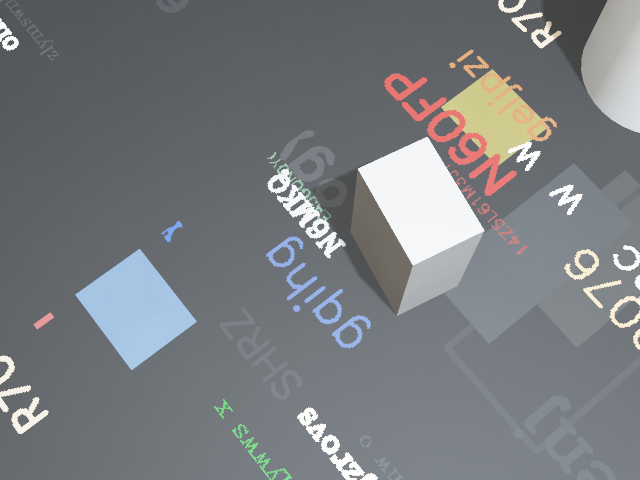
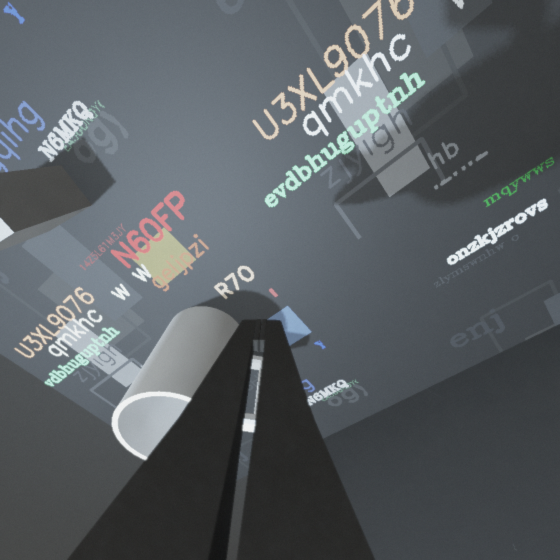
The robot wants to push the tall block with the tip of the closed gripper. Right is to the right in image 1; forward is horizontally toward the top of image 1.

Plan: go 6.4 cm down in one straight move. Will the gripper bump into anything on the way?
No
